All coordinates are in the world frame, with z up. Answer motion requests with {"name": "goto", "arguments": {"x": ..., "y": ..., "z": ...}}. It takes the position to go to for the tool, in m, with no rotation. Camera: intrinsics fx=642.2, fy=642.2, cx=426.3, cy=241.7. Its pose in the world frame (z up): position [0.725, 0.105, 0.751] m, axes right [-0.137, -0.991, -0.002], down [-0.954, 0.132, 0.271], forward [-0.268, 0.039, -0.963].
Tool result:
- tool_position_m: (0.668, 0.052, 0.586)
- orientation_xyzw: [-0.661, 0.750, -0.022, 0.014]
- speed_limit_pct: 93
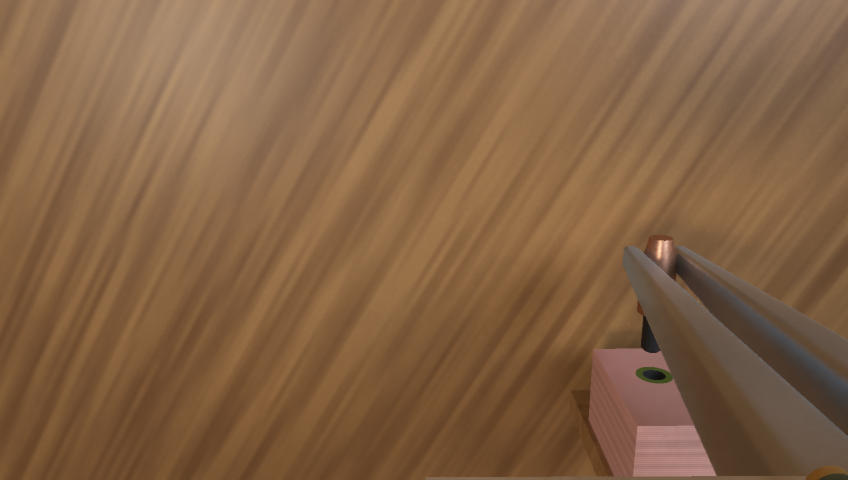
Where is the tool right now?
(0.668, 0.052, 0.586)
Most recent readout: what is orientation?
[-0.661, 0.750, -0.022, 0.014]
